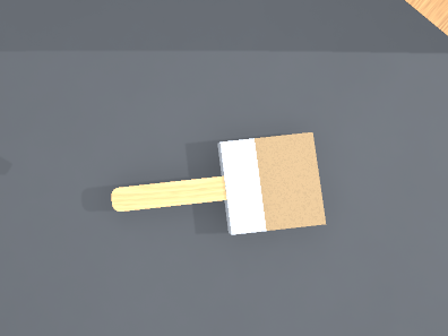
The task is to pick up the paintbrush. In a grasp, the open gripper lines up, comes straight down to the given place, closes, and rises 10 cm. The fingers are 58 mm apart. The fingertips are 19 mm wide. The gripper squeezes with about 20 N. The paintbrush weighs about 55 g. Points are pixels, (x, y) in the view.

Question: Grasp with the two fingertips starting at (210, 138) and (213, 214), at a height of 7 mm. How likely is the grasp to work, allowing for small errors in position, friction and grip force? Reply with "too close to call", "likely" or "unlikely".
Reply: too close to call
